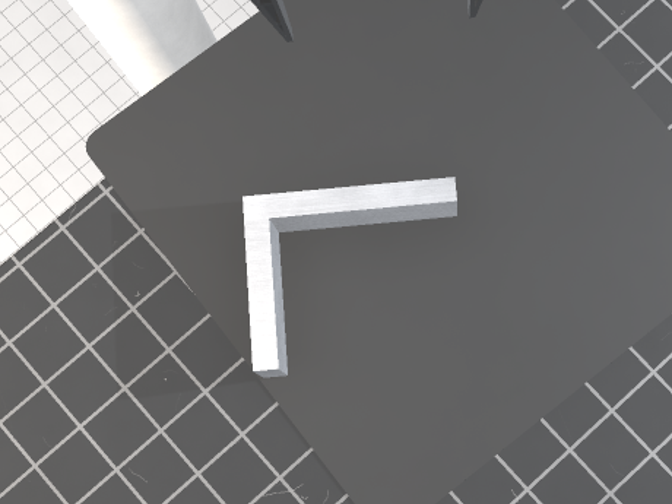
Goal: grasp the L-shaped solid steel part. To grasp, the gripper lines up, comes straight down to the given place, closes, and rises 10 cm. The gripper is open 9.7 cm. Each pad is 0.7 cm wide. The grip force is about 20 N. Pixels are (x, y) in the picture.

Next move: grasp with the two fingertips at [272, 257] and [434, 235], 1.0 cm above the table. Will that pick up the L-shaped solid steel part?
No
